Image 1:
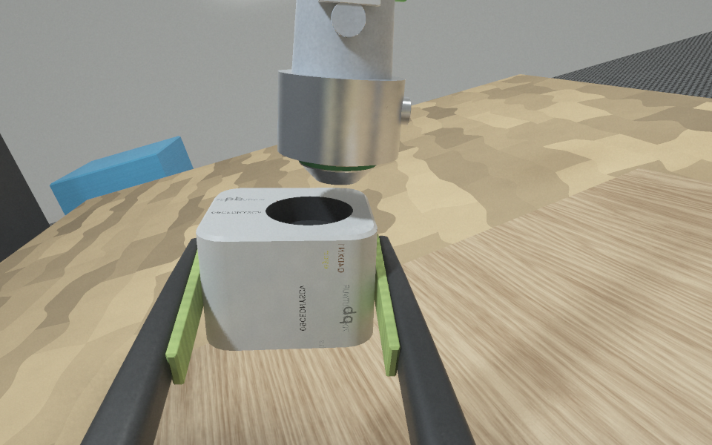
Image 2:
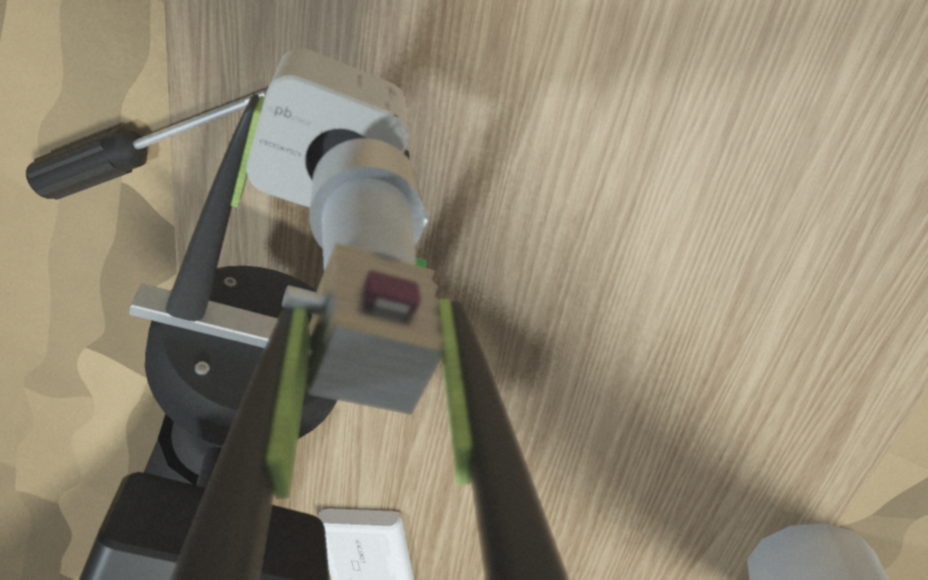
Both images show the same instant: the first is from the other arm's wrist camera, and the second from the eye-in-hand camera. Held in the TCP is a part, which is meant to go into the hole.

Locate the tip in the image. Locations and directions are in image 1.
[336, 179]
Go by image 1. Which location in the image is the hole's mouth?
[309, 209]
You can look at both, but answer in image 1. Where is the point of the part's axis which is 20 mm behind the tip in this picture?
[341, 92]
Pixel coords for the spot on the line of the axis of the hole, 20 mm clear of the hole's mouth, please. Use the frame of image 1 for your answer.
[308, 125]
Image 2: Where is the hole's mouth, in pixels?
[342, 163]
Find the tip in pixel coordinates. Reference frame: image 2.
[365, 177]
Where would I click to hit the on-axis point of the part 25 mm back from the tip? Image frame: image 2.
[368, 221]
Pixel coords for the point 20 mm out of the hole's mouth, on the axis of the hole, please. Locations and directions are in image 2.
[338, 195]
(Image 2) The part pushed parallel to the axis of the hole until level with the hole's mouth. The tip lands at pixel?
[365, 167]
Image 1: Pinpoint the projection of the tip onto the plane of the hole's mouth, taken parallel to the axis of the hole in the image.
[336, 207]
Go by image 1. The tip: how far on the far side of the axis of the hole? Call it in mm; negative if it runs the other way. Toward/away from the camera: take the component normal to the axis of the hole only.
1.6
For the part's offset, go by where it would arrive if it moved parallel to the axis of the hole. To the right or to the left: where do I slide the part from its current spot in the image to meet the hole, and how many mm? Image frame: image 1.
To the left, 6.5 mm
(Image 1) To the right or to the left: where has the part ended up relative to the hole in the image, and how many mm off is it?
To the right, 6.5 mm
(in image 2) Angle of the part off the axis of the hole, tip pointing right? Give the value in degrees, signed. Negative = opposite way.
-3
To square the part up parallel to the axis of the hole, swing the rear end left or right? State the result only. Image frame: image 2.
Left
